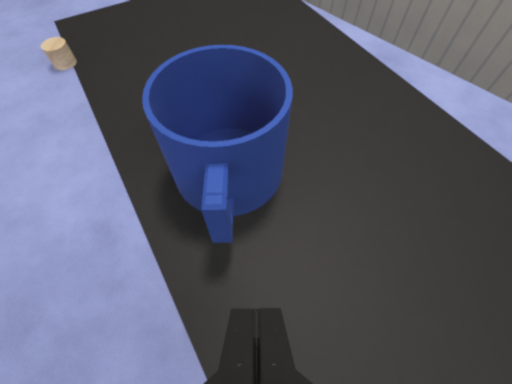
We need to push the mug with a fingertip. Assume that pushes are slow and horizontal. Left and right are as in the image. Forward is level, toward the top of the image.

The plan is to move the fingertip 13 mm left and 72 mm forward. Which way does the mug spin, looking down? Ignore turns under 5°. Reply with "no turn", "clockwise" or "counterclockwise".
no turn

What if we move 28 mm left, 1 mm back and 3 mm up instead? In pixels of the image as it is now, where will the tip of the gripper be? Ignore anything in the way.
(185, 335)

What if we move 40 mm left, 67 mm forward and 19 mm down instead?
(186, 209)
